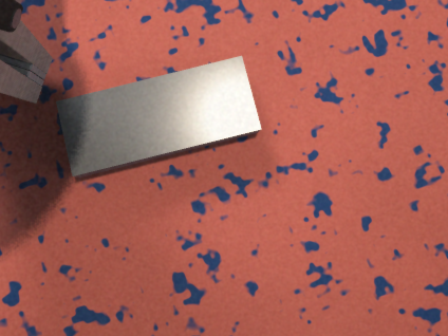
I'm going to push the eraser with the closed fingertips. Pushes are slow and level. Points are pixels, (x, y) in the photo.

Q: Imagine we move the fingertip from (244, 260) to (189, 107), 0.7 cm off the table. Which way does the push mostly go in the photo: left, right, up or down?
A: up

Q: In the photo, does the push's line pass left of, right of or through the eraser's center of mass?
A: Right of it

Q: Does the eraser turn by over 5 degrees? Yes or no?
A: Yes
